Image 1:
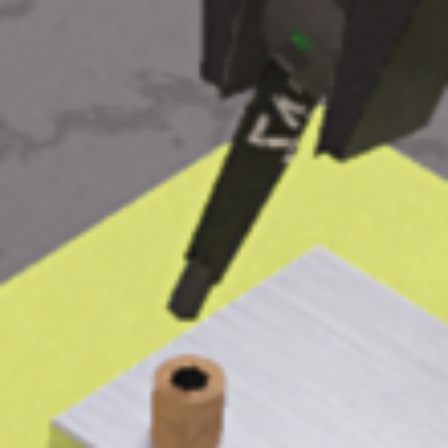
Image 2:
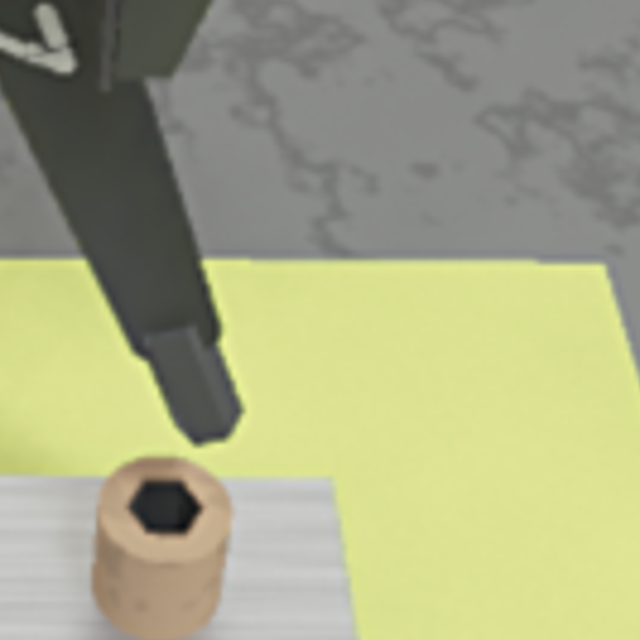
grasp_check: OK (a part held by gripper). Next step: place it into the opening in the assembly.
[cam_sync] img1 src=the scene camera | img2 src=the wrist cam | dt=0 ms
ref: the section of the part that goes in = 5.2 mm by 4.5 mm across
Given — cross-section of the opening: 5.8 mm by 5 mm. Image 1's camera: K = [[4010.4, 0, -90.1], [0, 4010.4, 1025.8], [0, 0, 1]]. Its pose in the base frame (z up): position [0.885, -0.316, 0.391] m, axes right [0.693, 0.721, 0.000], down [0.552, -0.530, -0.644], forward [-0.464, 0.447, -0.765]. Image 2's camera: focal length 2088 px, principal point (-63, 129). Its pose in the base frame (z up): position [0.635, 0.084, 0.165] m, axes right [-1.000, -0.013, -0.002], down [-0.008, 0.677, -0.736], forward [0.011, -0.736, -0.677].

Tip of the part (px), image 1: (183, 307)
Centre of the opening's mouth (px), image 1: (189, 378)
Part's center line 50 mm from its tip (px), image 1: (304, 61)
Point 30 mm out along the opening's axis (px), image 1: (202, 195)
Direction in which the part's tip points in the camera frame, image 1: [-0.23, 0.43, 0.87]
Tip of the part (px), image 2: (209, 420)
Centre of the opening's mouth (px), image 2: (165, 507)
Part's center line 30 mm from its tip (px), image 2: (86, 115)
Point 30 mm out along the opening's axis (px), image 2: (199, 214)
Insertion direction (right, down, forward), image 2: [0.00, 0.74, 0.68]
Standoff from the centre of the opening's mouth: 10 mm
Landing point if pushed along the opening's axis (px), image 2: (197, 511)
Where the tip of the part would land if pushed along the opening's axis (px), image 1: (178, 369)

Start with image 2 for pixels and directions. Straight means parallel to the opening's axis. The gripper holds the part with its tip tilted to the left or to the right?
The tip is tilted to the right.

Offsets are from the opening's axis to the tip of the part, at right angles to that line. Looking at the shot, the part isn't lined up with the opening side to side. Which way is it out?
Right

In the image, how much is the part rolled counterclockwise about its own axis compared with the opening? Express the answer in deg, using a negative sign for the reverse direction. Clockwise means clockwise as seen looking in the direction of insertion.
0.0
